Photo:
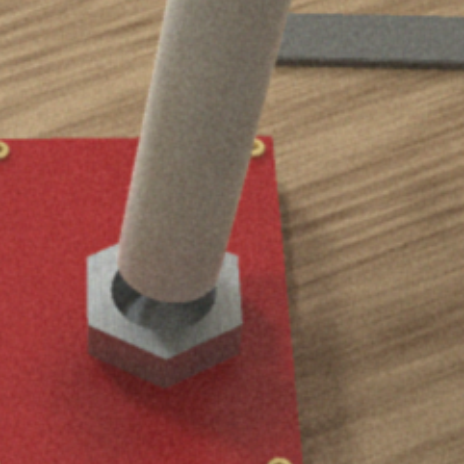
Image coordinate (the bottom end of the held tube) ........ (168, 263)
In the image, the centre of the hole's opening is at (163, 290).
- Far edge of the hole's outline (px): (165, 250)
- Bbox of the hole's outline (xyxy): [111, 250, 216, 330]
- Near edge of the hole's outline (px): (161, 331)
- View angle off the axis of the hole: 40°
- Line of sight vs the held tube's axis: 44°
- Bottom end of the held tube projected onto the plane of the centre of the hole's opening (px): (167, 284)

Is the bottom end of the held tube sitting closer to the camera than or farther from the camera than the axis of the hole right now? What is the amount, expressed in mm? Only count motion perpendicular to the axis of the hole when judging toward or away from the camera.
1.6 mm farther

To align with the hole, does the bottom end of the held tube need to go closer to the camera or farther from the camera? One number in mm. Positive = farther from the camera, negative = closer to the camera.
-1.6

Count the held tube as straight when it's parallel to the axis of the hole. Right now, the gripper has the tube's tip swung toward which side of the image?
Left

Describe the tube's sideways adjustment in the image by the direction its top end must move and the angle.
Left, 7°

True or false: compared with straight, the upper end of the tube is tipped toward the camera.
False

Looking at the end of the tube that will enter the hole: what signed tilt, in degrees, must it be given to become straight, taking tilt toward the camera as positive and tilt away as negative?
-3°

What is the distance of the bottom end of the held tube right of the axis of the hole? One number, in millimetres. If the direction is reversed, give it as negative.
0.8
